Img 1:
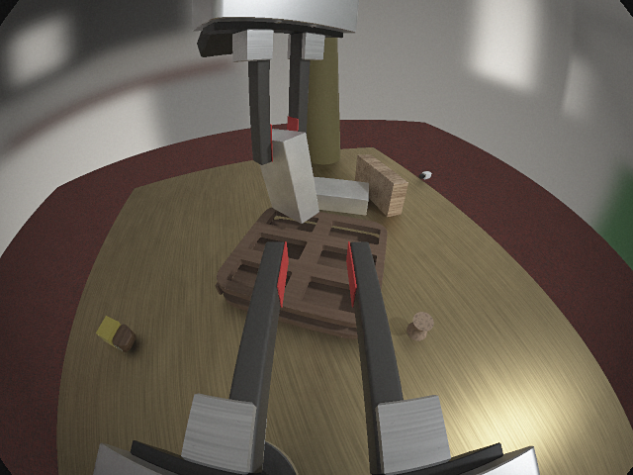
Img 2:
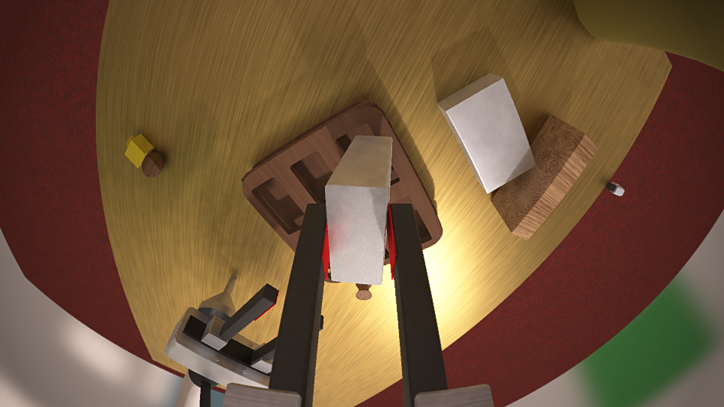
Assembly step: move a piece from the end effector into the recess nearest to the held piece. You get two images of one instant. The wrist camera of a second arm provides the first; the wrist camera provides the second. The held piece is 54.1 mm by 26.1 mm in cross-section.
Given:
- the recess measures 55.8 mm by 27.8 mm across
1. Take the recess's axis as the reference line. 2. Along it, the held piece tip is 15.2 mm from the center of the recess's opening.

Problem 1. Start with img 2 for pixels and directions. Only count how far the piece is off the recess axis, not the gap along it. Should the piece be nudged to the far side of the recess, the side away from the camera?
No
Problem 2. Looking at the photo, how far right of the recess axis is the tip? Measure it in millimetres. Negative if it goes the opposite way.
3
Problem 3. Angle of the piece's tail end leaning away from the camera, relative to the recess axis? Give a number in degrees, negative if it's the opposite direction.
-6
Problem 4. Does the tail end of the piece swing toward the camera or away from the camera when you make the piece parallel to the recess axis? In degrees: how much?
Away, 6 degrees
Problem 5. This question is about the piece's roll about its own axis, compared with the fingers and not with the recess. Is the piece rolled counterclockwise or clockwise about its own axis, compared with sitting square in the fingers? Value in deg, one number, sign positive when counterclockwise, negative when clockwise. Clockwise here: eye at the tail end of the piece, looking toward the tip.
0
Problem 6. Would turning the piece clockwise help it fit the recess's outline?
No.
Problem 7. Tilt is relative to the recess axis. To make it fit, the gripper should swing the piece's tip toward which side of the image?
Left
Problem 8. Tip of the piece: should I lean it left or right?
Left.
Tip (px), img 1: [294, 209]
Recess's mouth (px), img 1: [292, 220]
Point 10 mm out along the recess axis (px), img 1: [292, 213]
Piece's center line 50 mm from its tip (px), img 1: [285, 168]
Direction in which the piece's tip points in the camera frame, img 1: [0.14, 0.74, 0.66]
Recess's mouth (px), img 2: [368, 161]
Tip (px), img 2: [372, 171]
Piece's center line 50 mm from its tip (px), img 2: [365, 203]
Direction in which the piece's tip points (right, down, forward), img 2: [0.12, -0.46, 0.88]
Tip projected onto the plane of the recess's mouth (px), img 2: [372, 163]
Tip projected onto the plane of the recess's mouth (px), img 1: [295, 220]
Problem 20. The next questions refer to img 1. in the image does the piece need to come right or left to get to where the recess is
left
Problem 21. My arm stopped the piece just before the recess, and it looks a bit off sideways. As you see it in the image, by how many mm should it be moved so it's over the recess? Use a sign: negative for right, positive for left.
+3 mm
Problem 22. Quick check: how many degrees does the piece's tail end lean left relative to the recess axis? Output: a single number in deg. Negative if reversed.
9
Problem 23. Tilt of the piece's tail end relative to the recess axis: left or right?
Left
